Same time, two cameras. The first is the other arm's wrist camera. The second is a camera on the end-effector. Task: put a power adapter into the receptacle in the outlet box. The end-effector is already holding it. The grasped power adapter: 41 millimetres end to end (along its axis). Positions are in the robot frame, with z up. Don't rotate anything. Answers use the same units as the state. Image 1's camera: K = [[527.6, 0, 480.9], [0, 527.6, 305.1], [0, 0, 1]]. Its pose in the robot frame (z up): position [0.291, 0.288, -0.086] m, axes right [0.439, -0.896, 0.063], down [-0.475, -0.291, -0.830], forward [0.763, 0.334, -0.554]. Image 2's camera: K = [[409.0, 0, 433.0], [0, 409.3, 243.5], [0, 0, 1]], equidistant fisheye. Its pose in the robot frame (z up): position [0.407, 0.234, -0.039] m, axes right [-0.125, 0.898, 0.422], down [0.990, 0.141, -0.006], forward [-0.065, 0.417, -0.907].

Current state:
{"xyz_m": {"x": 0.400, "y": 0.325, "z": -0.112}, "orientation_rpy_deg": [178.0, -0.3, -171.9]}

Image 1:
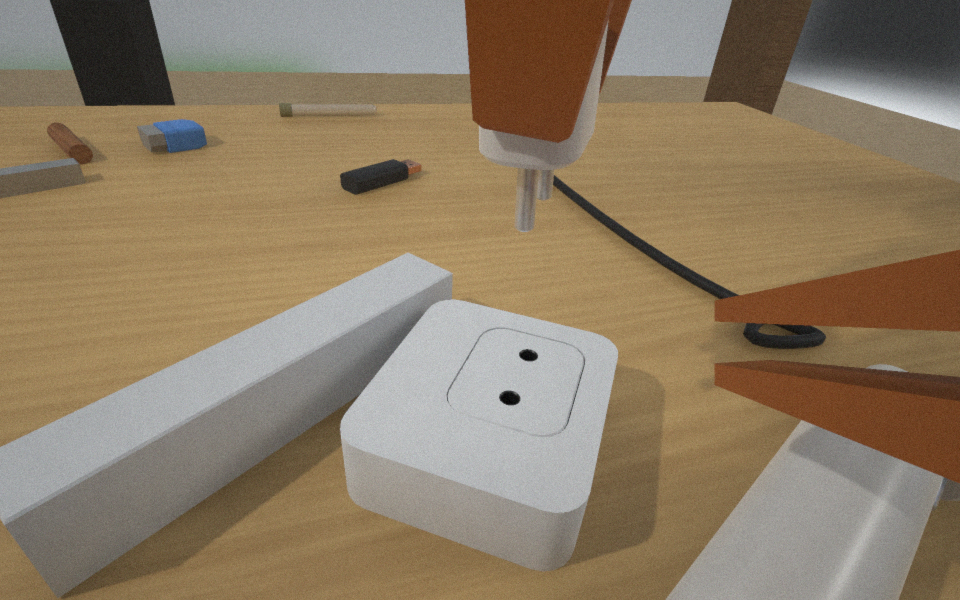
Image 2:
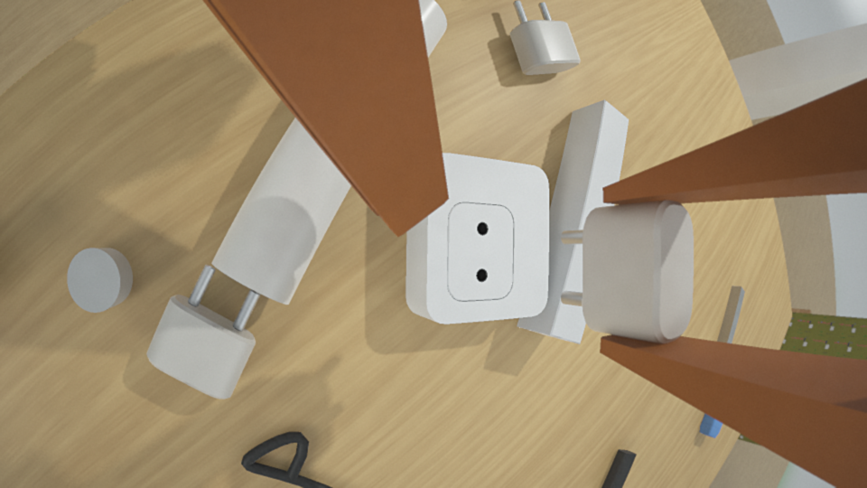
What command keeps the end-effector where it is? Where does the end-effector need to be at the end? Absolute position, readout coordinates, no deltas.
{"x": 0.400, "y": 0.325, "z": -0.112}
